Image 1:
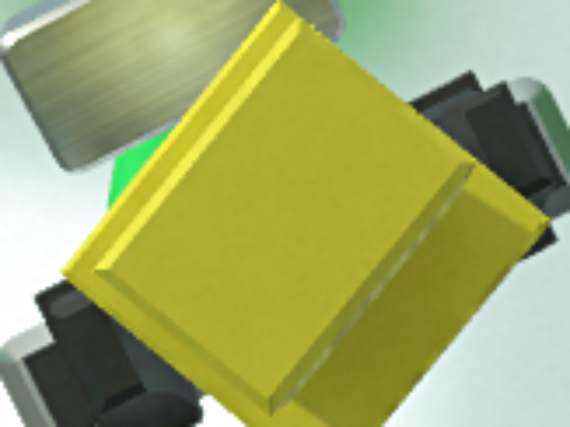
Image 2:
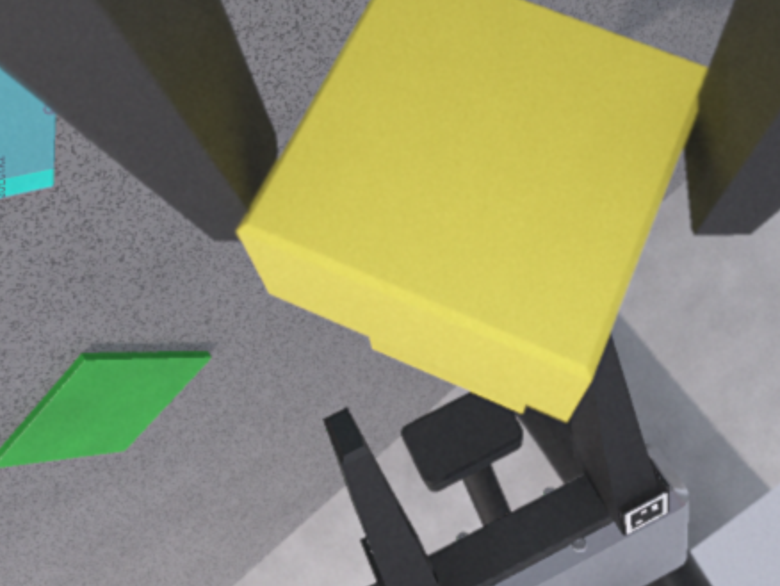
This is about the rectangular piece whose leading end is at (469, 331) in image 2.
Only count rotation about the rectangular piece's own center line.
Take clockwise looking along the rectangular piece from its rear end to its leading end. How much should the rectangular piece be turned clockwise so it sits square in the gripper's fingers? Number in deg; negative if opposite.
-24
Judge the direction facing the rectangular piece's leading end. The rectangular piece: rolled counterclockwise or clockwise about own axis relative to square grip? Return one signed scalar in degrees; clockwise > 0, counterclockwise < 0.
-24
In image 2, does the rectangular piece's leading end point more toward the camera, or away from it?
away
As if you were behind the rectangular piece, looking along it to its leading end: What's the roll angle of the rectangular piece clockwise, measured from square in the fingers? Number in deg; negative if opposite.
24
